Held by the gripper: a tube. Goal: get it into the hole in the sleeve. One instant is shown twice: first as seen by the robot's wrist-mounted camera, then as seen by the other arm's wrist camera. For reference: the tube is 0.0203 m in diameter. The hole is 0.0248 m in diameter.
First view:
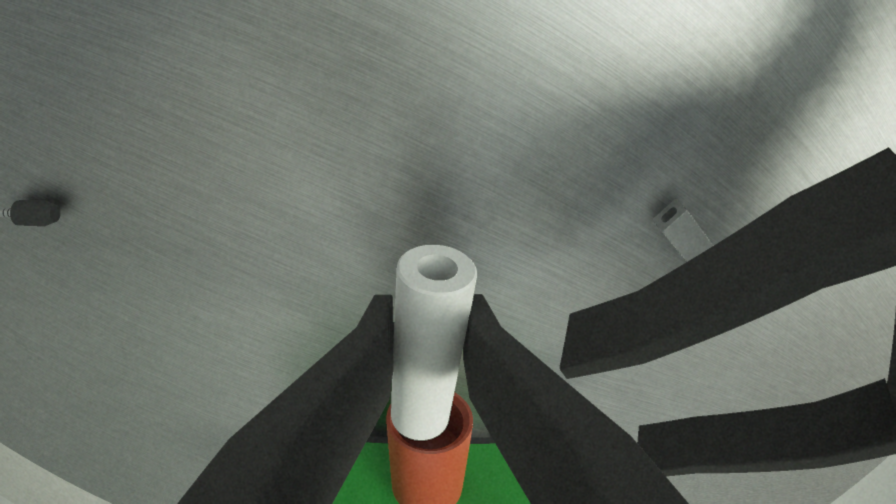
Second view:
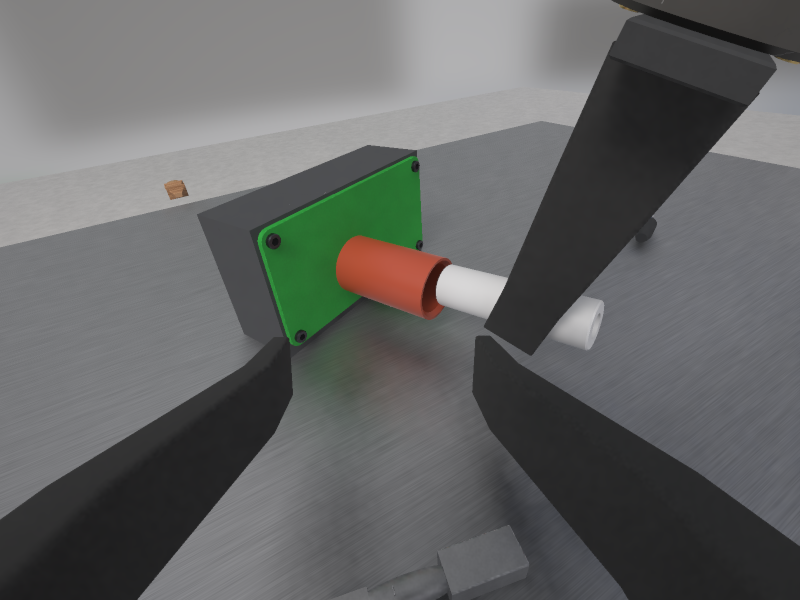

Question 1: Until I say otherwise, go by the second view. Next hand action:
Tilt the tube's back end 5° away from the camera, pivoting on its tip. Move the tube 3.3 mm down in the image and 2.0 mm towards the camera. Then guide it straight in.

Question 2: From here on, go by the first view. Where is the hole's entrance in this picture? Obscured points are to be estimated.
(429, 418)

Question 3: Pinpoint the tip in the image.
(419, 415)

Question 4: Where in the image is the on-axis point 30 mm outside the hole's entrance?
(432, 361)

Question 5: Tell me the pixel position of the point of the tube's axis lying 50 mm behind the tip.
(431, 316)

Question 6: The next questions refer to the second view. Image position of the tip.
(447, 285)

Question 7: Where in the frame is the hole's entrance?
(438, 289)

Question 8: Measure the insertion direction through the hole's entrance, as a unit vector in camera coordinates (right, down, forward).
[-0.82, -0.28, 0.50]

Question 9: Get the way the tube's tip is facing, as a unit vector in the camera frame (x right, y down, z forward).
[-0.78, -0.26, 0.57]

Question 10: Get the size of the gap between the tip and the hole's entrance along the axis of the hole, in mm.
3.4 mm

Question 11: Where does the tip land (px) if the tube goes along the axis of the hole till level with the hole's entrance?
(441, 283)

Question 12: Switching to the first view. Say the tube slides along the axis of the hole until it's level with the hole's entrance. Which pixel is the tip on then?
(419, 420)

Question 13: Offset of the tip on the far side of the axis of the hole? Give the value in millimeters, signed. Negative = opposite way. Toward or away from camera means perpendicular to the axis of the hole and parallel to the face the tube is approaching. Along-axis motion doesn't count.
-1.5
